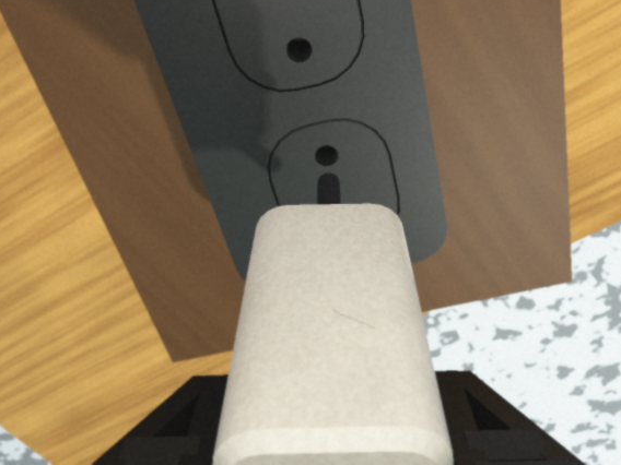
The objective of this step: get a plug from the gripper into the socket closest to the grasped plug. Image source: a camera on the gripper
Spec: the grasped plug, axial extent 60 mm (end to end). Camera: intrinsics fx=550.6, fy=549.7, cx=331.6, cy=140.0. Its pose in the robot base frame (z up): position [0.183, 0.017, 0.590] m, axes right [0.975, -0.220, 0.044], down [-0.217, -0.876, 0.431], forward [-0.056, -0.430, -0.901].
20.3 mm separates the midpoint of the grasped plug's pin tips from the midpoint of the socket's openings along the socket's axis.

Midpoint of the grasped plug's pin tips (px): [329, 221]
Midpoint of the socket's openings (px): [335, 189]
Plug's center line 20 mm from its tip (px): [330, 287]
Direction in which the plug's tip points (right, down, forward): [-0.01, -0.45, 0.89]
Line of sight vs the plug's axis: 35°
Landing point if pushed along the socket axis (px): [325, 173]
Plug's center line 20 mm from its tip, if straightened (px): [333, 286]
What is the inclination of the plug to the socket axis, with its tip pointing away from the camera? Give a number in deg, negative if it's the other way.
-1
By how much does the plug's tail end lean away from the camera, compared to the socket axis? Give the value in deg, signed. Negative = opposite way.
1
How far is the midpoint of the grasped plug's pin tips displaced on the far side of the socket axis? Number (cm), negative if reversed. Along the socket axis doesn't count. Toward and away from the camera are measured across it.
-0.5
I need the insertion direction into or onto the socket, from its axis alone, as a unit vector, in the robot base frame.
[0.00, 0.00, -1.00]
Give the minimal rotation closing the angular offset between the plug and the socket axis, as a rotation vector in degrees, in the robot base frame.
[-1, 2, 0]
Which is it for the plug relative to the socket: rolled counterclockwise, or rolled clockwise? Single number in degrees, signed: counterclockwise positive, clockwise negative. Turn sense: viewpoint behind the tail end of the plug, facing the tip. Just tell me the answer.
-12
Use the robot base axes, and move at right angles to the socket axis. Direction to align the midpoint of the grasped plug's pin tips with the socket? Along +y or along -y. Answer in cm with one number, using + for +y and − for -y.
-0.5
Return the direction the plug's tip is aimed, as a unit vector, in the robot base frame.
[0.03, 0.01, -1.00]
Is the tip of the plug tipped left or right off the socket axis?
Right
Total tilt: 2°
